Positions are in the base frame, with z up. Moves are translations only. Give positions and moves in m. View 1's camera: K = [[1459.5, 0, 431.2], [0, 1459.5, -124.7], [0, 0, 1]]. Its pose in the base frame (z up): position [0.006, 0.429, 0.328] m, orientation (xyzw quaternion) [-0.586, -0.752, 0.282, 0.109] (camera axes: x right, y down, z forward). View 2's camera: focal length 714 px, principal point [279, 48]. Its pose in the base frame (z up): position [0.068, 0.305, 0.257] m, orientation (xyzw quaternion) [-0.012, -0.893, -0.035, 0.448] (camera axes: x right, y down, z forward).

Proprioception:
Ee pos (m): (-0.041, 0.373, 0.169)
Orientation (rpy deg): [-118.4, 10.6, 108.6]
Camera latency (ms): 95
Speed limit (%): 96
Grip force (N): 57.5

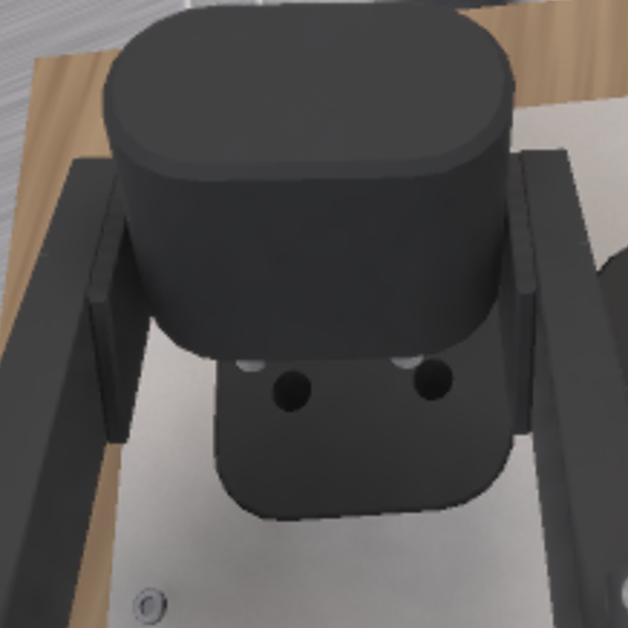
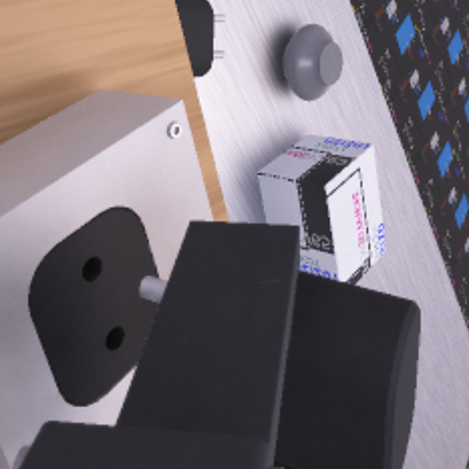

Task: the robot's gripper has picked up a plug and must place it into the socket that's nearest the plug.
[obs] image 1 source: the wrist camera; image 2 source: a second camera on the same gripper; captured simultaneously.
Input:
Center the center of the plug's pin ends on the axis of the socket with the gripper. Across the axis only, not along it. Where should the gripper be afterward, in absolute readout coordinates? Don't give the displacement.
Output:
(-0.042, 0.374, 0.169)

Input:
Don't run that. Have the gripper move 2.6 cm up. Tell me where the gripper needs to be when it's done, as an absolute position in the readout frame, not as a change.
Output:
(-0.041, 0.373, 0.195)
